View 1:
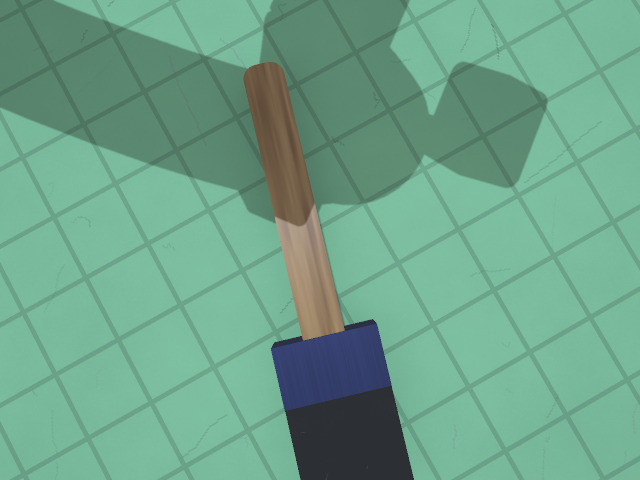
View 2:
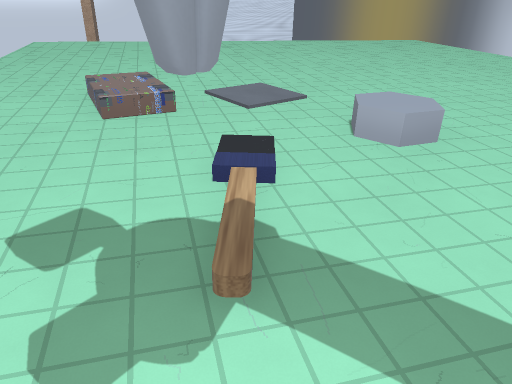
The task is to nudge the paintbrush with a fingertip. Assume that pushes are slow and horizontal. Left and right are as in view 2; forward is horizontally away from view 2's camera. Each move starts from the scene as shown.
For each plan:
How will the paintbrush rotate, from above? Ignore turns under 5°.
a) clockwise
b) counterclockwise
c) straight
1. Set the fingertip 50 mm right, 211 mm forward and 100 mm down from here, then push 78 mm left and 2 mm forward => b
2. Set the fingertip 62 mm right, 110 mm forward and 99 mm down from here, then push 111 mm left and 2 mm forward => a
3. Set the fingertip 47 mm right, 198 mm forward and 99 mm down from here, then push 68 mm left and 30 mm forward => b
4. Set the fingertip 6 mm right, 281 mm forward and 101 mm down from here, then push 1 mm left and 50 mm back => c
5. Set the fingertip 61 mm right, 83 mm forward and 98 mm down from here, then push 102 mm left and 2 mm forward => a
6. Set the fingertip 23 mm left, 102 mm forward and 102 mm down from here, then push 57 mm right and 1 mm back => b
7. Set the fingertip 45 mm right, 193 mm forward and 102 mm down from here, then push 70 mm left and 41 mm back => b
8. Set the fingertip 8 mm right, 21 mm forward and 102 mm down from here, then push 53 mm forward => c
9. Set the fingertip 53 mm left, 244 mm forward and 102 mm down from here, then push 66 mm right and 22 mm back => a
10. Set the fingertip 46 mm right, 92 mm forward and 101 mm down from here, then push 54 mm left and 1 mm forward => a
